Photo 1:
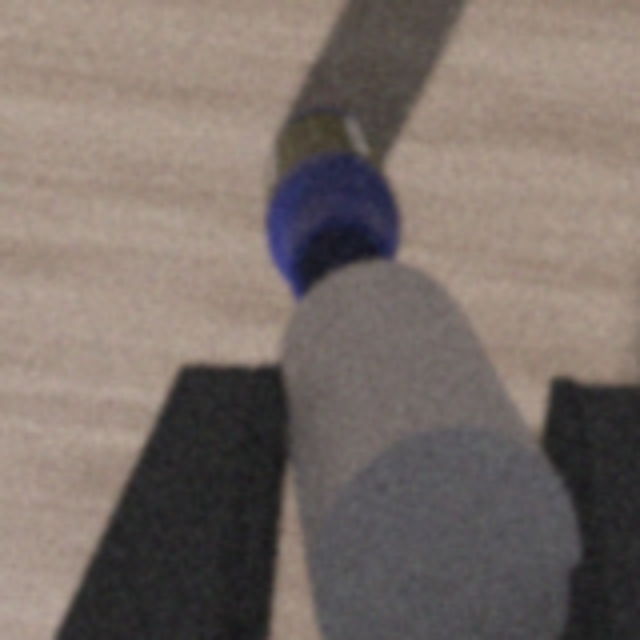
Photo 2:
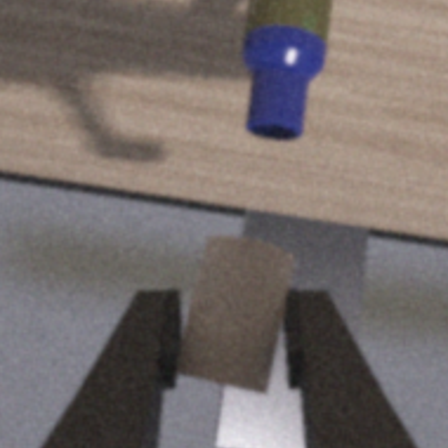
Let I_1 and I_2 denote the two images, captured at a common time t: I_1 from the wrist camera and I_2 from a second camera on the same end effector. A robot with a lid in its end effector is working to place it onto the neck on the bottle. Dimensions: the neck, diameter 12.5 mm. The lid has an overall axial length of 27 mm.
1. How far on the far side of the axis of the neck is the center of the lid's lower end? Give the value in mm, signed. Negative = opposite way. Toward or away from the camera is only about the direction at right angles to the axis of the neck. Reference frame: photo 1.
0

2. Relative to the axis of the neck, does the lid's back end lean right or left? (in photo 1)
right

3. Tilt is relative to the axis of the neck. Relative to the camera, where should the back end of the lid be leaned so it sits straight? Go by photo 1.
Toward the camera

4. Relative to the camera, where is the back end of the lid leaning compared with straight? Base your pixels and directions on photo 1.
Away from the camera

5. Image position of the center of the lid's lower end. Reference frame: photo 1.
(375, 361)

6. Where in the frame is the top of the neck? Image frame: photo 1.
(342, 272)

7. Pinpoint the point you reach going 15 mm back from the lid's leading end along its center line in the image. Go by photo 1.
(409, 459)

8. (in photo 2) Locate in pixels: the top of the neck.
(273, 132)

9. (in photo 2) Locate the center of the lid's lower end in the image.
(250, 249)

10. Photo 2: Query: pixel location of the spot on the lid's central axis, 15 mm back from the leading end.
(234, 321)

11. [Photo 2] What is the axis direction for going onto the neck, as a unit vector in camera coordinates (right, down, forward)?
[0.14, -0.97, 0.20]

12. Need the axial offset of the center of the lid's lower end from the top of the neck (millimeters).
25

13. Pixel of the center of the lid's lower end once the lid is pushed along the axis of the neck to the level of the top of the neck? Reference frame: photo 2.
(266, 132)

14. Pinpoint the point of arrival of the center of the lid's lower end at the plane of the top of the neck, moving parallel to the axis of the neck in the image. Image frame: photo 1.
(354, 267)

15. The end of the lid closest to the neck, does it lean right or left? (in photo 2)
It leans right.

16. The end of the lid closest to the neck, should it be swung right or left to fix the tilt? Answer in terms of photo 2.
It should be swung left.
